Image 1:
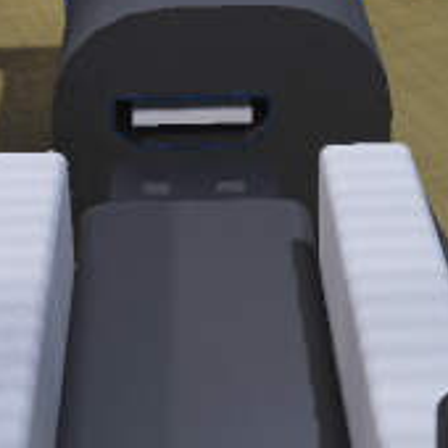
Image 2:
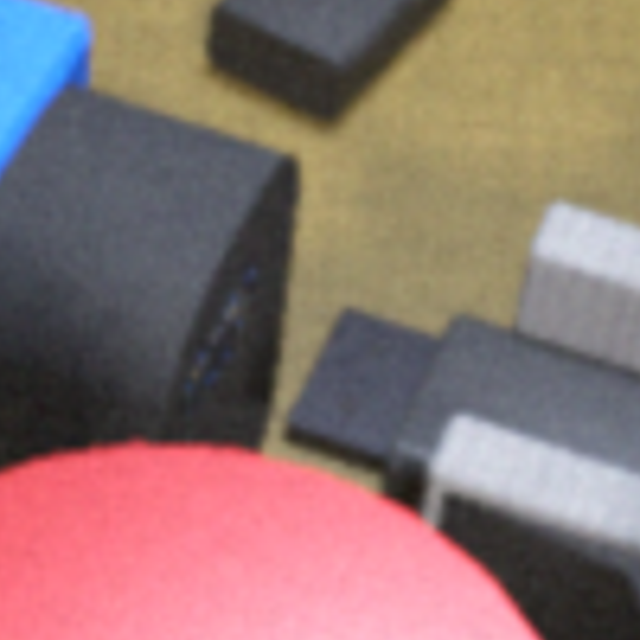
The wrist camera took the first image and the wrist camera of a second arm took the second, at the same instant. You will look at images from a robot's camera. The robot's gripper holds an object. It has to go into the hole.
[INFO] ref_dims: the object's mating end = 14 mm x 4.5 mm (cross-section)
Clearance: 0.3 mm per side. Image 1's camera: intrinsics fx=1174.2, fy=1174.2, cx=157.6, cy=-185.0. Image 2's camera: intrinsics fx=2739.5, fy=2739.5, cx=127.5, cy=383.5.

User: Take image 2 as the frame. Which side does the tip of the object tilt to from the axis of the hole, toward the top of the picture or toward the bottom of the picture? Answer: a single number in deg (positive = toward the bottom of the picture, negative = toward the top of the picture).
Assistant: 0

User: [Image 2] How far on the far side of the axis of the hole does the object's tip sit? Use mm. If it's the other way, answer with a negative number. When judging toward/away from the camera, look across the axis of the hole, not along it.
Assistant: 0

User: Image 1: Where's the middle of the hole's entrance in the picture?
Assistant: (192, 122)

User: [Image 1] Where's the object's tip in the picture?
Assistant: (193, 178)

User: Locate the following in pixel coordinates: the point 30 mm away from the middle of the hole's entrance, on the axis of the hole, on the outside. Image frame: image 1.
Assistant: (199, 369)

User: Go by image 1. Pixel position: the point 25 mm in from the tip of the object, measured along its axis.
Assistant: (200, 408)

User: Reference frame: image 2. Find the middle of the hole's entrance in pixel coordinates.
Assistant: (219, 346)

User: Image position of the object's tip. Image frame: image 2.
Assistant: (311, 379)

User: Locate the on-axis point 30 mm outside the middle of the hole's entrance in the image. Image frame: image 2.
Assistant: (564, 464)

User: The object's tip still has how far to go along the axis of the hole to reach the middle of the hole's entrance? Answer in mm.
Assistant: 8 mm

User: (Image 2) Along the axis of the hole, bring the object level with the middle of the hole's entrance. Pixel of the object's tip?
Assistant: (219, 348)

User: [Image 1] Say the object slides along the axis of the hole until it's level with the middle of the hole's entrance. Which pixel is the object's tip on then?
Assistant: (191, 124)
